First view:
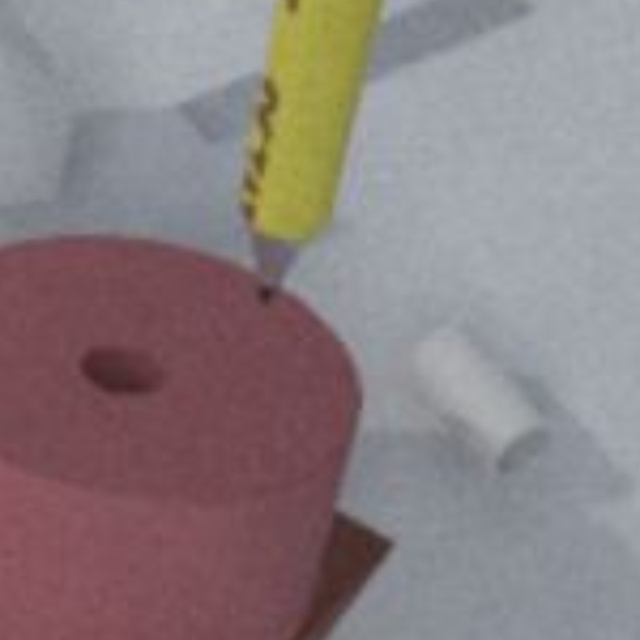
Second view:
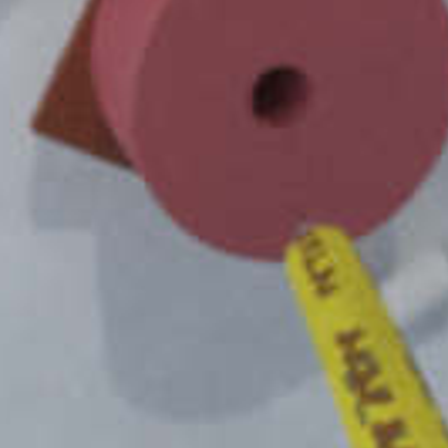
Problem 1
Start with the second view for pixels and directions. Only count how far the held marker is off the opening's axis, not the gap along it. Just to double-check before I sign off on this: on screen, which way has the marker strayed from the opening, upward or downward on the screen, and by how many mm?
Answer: Downward, 19.0 mm

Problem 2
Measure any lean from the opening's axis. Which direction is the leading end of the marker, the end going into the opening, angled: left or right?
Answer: right
